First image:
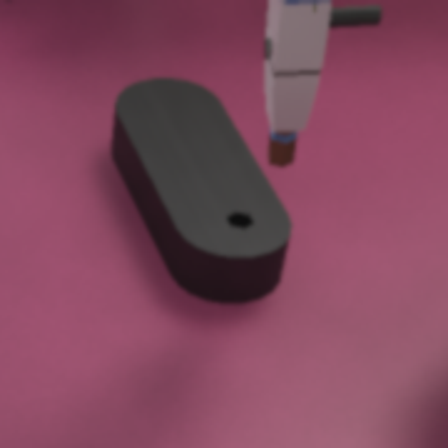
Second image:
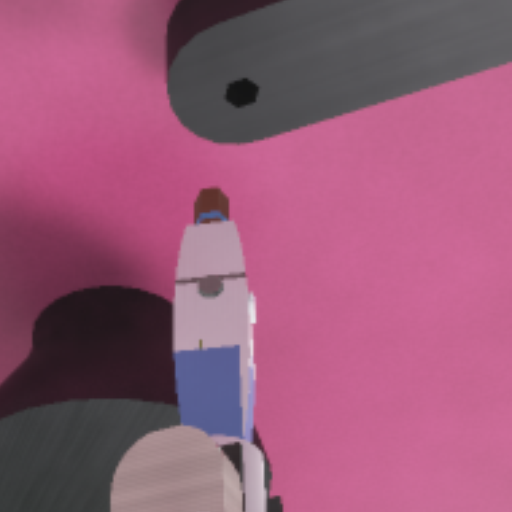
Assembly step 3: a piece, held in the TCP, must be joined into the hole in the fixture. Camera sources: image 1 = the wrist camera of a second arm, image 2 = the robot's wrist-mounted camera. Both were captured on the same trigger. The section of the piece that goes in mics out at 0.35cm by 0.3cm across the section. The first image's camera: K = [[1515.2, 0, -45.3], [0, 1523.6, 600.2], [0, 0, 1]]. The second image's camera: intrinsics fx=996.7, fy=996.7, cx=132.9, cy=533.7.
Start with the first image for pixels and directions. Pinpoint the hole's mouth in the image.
(240, 220)
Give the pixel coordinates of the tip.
(280, 159)
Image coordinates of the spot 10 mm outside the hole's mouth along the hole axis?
(252, 153)
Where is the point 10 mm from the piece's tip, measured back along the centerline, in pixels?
(289, 86)
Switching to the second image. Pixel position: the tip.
(211, 199)
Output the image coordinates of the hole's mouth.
(241, 93)
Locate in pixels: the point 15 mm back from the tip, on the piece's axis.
(213, 308)
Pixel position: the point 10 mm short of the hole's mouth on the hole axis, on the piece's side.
(246, 162)
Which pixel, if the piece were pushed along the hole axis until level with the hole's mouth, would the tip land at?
(207, 118)
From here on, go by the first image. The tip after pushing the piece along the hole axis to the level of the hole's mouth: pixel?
(264, 238)
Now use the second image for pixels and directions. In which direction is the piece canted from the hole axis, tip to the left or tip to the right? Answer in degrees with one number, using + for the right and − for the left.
1
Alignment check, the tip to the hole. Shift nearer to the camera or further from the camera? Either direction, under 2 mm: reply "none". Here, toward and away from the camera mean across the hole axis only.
Nearer
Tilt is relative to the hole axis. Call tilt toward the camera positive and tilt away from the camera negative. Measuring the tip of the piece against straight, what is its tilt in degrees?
-4°
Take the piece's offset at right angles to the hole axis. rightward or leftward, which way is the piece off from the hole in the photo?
leftward
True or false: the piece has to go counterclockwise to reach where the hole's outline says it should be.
True.
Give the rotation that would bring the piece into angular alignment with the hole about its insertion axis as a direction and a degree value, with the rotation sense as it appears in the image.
anticlockwise 12 deg
